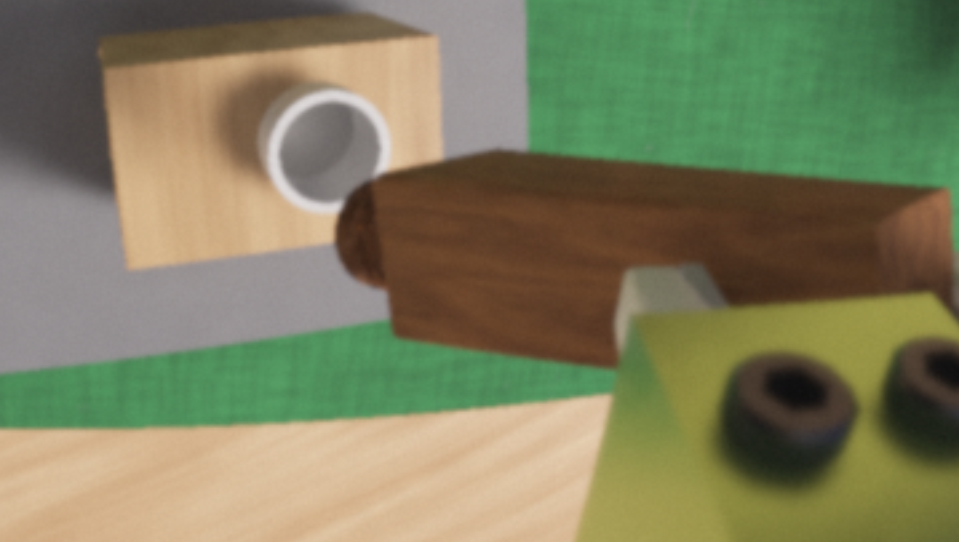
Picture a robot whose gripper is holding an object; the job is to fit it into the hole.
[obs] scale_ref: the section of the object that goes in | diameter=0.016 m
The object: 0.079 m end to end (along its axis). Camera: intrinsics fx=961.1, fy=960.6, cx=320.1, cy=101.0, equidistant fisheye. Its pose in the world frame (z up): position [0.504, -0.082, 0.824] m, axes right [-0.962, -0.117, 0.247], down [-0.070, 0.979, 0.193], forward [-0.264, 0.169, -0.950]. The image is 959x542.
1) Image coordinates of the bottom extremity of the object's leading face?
[385, 283]

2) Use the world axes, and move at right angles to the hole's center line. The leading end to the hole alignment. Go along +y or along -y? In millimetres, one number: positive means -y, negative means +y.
4.7

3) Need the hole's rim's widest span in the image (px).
107 px

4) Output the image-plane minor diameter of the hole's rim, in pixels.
99 px

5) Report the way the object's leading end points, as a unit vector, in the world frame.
[0.23, 0.25, -0.94]

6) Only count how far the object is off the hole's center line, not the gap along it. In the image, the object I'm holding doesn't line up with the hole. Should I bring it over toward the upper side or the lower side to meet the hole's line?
upper

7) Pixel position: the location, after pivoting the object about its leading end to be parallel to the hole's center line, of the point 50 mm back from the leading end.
[542, 400]

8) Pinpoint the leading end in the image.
[380, 232]

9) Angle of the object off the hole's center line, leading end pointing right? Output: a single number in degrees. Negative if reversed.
-15

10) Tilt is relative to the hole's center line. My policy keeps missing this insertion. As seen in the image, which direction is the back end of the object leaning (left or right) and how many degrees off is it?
Right, 15 degrees

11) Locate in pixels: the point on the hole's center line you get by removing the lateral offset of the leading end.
[380, 200]

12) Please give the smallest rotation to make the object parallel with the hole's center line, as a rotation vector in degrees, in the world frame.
[-15, 13, 0]

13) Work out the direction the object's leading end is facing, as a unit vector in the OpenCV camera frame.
[-0.48, 0.05, 0.88]

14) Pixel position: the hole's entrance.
[330, 152]

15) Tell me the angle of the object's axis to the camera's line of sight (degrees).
33 deg

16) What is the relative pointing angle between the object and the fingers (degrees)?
38 deg

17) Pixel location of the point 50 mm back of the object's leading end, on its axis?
[653, 264]

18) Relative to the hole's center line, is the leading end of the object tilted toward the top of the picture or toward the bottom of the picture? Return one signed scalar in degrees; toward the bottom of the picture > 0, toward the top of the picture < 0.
13

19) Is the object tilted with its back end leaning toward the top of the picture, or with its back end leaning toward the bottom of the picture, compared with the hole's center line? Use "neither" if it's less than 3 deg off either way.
up

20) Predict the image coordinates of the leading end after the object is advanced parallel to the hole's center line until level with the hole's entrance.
[330, 180]

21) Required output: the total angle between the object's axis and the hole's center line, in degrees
20 deg
